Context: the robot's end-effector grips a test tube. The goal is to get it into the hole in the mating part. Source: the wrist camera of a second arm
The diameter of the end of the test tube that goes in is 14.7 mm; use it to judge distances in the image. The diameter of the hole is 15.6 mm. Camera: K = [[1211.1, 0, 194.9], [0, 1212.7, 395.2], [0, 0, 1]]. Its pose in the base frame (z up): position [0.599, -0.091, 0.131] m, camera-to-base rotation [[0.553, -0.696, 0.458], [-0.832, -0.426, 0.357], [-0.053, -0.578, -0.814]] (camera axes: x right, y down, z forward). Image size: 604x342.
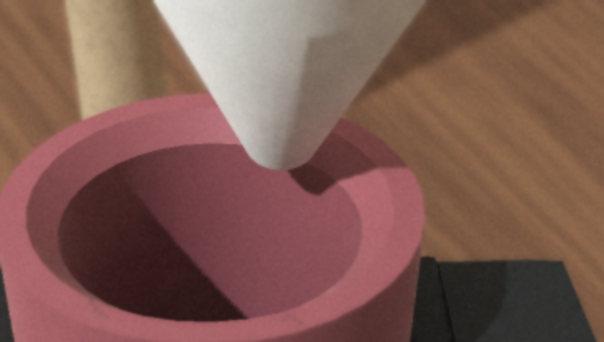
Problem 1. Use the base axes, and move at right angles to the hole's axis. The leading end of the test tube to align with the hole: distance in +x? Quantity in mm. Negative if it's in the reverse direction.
-6
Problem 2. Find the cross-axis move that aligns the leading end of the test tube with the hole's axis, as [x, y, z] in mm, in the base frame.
[-5.7, 0.7, 0.9]
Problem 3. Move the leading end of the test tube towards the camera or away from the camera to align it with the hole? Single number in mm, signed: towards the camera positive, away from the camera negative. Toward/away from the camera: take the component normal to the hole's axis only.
5
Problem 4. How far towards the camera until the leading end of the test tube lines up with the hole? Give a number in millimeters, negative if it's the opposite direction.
5
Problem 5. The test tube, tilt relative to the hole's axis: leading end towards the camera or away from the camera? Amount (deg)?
12.1 degrees away
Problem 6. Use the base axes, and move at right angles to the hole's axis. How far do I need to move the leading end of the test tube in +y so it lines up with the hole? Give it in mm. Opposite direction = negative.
1
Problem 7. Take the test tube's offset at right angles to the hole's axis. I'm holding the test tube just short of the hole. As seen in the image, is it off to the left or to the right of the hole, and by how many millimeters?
To the right, 4 mm
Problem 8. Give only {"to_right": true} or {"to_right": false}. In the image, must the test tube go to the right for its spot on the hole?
{"to_right": false}
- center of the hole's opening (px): [209, 202]
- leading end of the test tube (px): [280, 144]
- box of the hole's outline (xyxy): [54, 121, 364, 301]
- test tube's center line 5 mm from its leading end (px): [283, 70]
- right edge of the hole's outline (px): [364, 201]
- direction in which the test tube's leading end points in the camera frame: [0.03, 0.56, 0.83]
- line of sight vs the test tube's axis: 45.7 degrees
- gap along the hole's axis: 0 mm
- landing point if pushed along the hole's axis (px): [280, 152]
